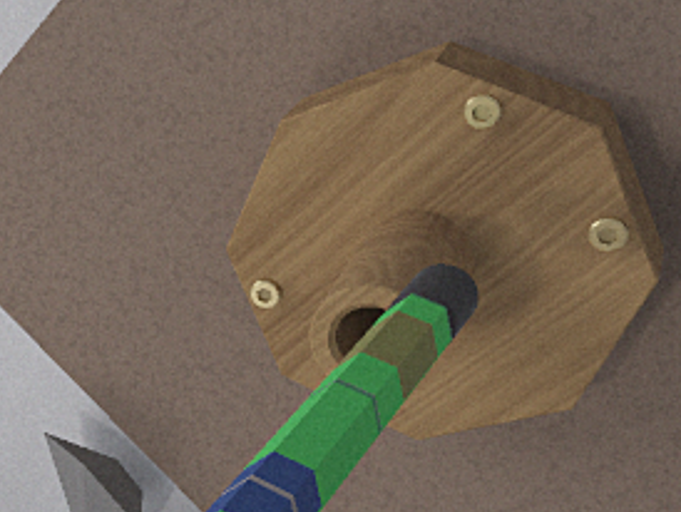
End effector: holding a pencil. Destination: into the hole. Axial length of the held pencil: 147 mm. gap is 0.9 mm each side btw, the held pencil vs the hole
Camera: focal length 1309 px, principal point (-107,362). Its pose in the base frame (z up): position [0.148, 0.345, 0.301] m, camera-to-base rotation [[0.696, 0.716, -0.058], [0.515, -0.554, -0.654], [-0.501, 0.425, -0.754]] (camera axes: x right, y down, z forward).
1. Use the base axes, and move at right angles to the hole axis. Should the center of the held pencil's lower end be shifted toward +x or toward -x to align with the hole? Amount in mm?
1 mm -x
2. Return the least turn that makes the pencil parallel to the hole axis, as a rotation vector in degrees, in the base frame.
[-3, 5, 0]
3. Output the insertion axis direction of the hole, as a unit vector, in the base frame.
[0.00, 0.00, -1.00]
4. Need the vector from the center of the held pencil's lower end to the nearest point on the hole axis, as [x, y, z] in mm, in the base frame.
[-0.7, -15.9, 0.0]
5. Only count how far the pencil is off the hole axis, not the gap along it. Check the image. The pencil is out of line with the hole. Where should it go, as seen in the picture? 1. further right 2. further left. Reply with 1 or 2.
2
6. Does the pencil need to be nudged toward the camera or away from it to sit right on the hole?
Away from it
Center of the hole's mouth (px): (371,342)
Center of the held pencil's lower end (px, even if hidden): (445,292)
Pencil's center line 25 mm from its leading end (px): (398,350)
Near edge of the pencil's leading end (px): (457,270)
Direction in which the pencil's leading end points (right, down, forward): [0.59, -0.39, 0.71]
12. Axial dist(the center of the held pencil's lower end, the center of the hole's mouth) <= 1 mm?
Yes
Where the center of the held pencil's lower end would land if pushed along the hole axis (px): (446,291)
